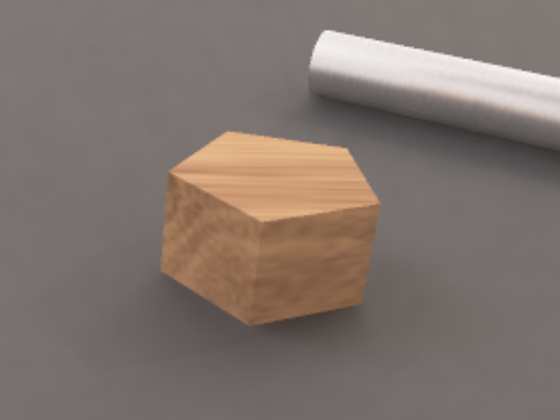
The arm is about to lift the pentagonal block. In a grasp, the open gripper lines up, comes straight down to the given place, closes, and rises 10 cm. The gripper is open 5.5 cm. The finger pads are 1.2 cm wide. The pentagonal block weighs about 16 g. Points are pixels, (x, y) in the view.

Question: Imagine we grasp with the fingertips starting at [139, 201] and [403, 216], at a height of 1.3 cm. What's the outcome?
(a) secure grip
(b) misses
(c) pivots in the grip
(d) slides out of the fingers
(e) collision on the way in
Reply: a
